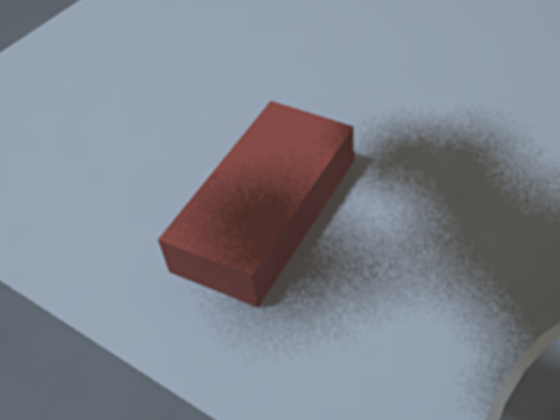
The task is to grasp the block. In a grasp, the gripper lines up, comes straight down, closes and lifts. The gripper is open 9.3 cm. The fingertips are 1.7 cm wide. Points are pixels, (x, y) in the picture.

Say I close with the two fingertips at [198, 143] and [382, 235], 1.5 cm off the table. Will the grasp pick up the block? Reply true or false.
true
